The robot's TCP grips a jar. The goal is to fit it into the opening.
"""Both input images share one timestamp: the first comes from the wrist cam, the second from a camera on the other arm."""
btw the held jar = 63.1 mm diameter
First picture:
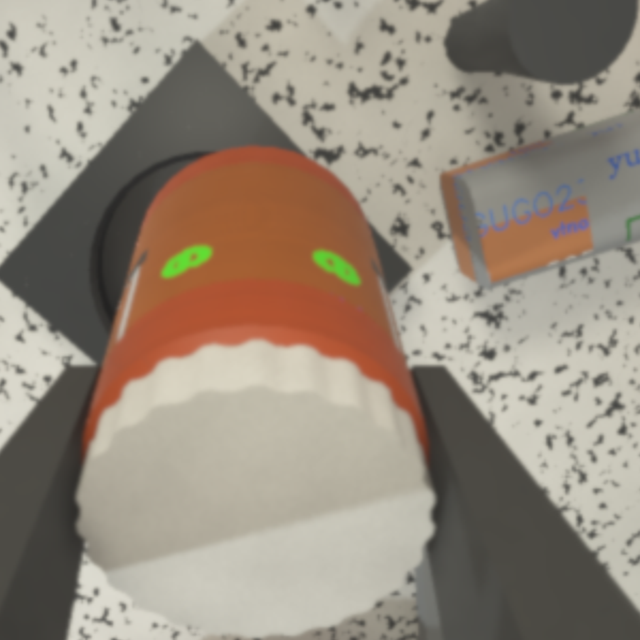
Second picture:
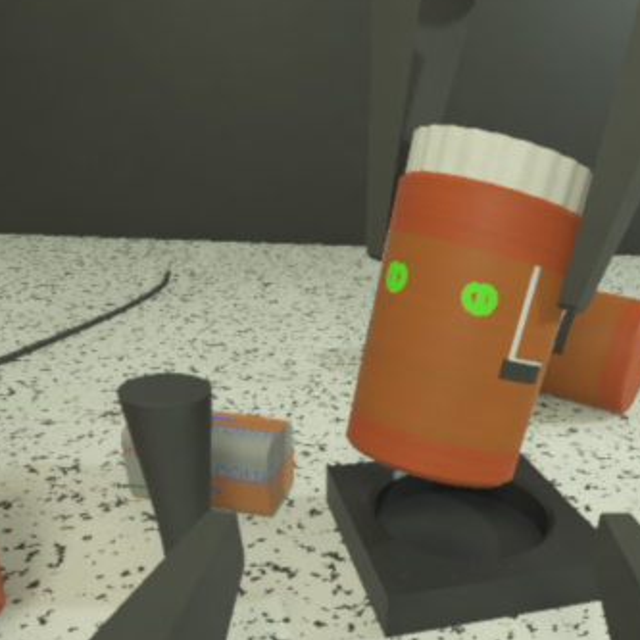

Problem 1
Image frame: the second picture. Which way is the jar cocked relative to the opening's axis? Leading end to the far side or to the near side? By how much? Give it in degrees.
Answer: Near side, 14°
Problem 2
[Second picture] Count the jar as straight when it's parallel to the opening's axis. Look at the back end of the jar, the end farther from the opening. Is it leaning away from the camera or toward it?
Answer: Away
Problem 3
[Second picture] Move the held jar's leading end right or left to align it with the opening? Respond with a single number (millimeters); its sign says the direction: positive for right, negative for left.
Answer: 15
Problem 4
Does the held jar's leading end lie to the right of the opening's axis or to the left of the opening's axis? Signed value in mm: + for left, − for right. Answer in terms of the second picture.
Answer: 15
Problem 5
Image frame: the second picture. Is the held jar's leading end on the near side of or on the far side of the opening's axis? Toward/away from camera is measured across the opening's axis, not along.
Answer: Near side
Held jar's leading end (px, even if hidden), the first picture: (255, 259)
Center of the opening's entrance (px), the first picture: (211, 277)
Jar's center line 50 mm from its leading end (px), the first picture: (255, 362)
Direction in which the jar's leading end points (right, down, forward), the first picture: [0.00, -0.61, 0.80]
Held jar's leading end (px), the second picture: (428, 458)
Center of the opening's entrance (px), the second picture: (462, 505)
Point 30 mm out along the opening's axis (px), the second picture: (471, 435)
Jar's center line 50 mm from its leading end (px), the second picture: (464, 319)
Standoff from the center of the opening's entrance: 21 mm
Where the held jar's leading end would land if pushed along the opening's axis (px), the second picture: (423, 506)
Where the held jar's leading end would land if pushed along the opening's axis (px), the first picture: (251, 247)
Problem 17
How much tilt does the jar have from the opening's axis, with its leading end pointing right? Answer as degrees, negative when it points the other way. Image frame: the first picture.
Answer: 3
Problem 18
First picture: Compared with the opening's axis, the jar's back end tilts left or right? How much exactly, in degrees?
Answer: Left, 3°
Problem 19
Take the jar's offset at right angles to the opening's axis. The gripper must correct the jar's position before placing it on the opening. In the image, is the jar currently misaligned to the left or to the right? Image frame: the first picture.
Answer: To the right
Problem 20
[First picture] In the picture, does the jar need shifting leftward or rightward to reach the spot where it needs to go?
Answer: It needs shifting leftward.
